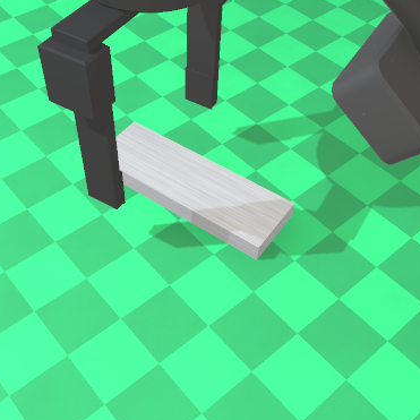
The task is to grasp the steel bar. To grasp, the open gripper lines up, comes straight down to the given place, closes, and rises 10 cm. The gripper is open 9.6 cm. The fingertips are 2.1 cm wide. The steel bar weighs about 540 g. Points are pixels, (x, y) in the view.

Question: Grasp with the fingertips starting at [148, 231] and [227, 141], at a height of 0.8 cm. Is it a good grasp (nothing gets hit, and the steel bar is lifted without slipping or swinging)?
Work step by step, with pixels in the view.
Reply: Way in: clear.
The fingers overlap it by 0.4 cm from their tips.
Width at the pads: 4.3 cm
Once gripped, the pads press on it head-on.
Weight: about 540 g
Center of mass: [190, 185], 0.0 cm horizontally from the middle of where it's gripped
The pads can hold that.
Answer: Yes
